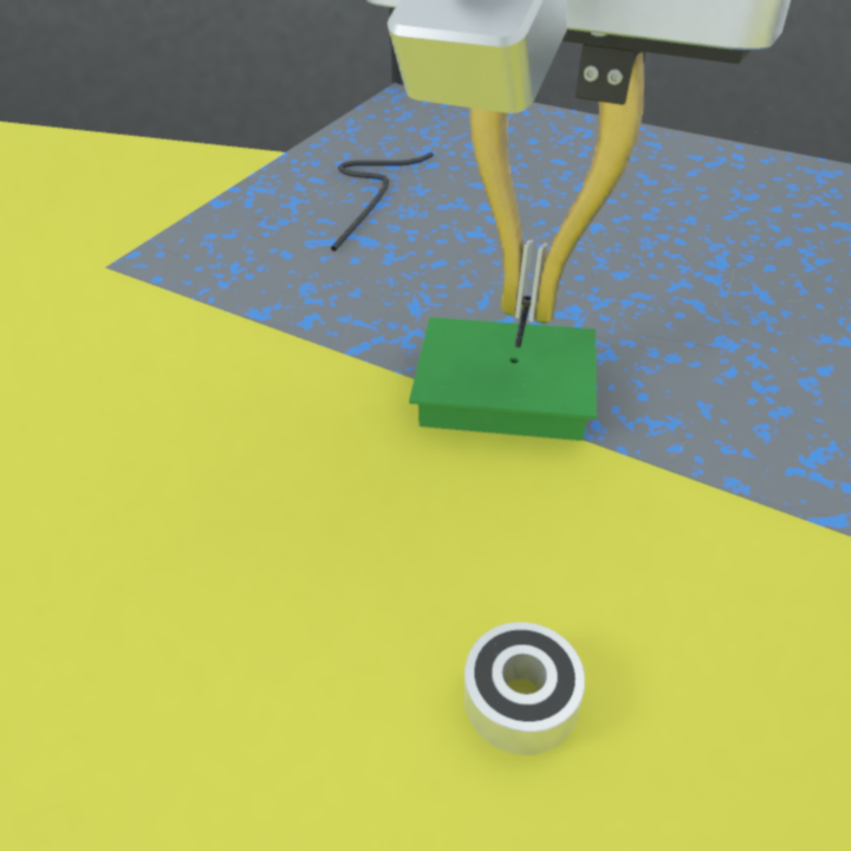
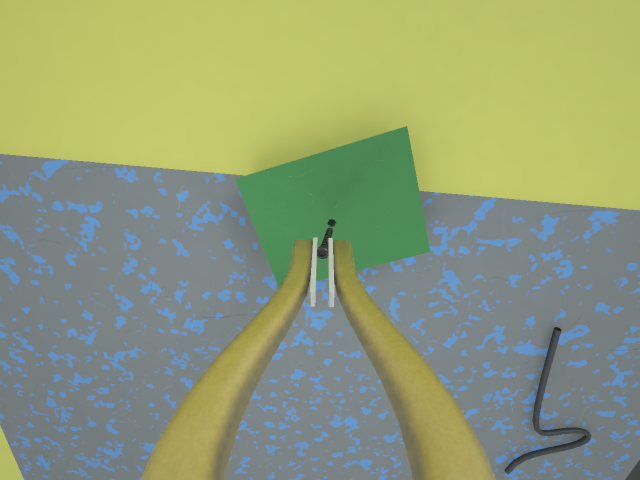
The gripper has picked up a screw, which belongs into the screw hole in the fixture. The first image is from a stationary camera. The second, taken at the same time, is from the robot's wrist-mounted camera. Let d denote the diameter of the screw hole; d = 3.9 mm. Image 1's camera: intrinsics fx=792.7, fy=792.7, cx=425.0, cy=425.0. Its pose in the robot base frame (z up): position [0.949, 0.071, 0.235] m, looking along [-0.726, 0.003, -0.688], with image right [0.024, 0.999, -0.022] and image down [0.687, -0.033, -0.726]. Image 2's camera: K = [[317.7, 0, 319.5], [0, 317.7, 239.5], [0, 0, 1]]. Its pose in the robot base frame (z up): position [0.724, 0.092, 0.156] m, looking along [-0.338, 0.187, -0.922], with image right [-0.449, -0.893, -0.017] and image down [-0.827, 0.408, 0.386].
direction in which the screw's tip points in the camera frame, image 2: [0.13, -0.35, 0.93]
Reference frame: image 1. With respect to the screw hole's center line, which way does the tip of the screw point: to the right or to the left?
left
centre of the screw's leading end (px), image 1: (517, 346)
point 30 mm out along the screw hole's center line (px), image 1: (518, 303)
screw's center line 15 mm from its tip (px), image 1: (523, 319)
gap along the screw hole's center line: 8 mm
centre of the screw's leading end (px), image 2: (329, 230)
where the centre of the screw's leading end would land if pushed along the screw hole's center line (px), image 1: (516, 359)
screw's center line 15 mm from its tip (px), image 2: (325, 242)
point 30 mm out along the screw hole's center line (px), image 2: (333, 250)
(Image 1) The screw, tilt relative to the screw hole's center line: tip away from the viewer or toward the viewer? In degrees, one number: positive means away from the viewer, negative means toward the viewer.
4
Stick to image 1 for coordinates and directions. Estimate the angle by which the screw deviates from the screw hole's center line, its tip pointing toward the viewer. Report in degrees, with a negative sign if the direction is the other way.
-4
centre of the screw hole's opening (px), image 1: (514, 360)
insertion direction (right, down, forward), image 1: [0.02, 0.73, 0.69]
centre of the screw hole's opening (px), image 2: (331, 223)
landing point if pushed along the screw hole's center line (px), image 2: (329, 224)
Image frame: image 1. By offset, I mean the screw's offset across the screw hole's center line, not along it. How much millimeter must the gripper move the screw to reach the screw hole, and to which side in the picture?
1 mm to the left
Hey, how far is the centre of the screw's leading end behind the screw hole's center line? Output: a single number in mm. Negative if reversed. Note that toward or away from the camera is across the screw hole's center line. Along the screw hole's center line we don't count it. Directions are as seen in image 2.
1
